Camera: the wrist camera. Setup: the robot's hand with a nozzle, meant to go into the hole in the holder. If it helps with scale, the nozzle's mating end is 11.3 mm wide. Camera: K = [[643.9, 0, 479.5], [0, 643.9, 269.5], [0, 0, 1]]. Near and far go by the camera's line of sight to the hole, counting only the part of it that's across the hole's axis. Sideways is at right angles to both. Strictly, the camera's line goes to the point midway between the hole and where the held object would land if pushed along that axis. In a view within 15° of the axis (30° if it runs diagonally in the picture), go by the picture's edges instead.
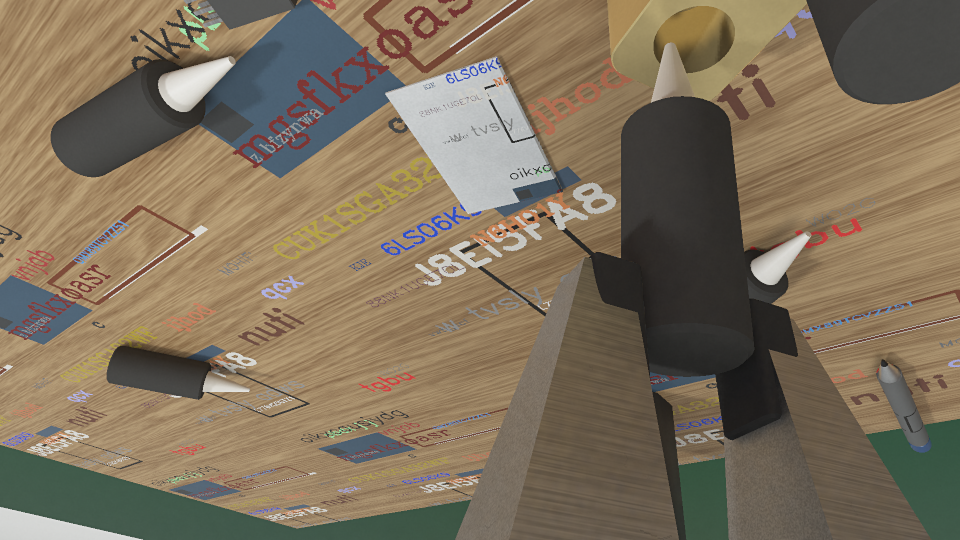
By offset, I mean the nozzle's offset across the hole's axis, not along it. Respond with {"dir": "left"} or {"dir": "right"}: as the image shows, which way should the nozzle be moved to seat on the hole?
{"dir": "right"}
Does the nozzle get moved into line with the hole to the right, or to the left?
right
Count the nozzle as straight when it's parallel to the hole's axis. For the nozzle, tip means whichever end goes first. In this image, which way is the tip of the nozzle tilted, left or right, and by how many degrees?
Right, 4 degrees
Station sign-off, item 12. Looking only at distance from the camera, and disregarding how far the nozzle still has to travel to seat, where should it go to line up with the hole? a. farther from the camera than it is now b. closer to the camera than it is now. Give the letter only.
a
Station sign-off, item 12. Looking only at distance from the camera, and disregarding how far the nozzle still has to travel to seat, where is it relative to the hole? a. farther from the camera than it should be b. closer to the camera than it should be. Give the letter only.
b
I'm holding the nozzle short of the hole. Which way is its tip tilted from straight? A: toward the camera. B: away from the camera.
A
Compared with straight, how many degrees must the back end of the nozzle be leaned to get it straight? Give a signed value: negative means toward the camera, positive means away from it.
-4°
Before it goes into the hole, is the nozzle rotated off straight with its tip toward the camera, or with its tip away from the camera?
It's rotated with its tip toward the camera.
